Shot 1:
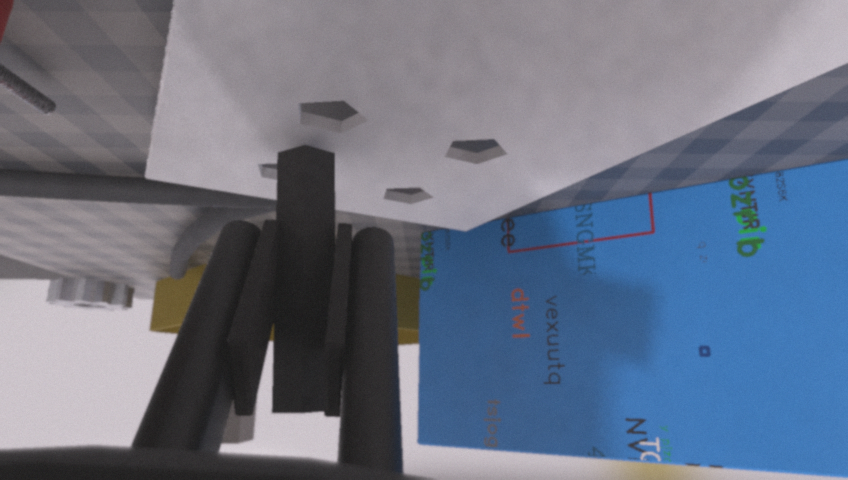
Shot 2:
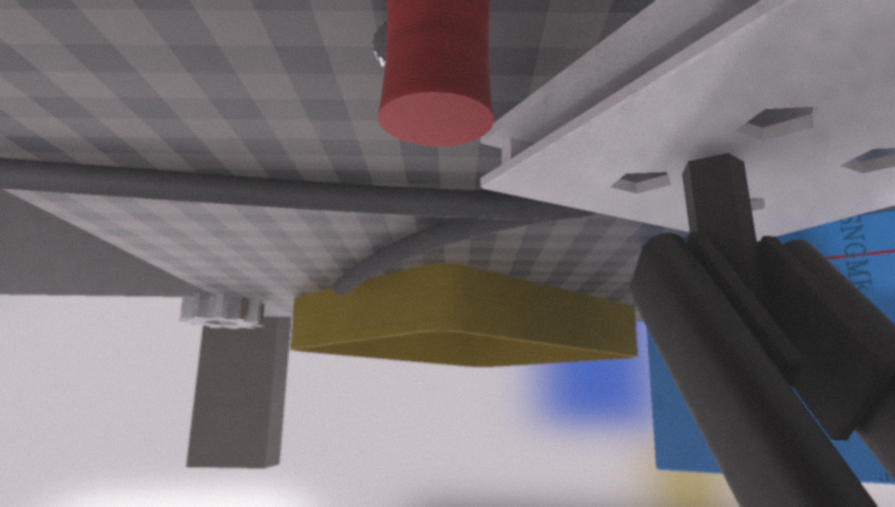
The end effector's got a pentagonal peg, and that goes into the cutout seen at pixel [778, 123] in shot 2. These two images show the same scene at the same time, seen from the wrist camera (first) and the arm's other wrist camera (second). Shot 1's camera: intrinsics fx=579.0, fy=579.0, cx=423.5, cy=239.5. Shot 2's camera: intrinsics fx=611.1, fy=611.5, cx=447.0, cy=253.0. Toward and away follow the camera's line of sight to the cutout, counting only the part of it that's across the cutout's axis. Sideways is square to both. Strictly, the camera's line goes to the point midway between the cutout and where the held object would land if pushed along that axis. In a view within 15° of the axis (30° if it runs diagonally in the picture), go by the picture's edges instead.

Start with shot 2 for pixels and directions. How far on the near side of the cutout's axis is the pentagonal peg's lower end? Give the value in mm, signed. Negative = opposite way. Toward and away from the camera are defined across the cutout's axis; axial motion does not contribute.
-6.9
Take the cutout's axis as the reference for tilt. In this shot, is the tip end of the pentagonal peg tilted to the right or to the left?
It's tilted to the left.
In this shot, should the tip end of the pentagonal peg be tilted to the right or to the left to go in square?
It should be tilted to the right.
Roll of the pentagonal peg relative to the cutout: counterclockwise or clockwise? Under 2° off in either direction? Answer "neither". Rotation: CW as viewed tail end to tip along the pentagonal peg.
counterclockwise
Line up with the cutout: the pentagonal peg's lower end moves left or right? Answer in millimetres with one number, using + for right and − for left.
9.8
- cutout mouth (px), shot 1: [330, 116]
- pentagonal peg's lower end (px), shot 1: [307, 156]
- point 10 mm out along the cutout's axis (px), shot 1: [326, 178]
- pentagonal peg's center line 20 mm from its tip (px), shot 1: [306, 272]
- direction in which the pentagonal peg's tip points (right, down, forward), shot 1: [-0.04, -0.97, 0.23]
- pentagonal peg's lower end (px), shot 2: [711, 164]
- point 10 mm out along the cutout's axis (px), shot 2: [787, 188]
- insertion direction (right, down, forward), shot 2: [0.02, -0.97, 0.26]
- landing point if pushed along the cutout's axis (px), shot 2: [709, 153]
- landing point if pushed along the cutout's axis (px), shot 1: [307, 145]
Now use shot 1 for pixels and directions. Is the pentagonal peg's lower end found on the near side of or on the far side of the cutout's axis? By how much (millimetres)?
11.5 mm to the far side
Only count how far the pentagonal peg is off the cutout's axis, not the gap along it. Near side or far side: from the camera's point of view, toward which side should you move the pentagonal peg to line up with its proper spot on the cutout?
Near side
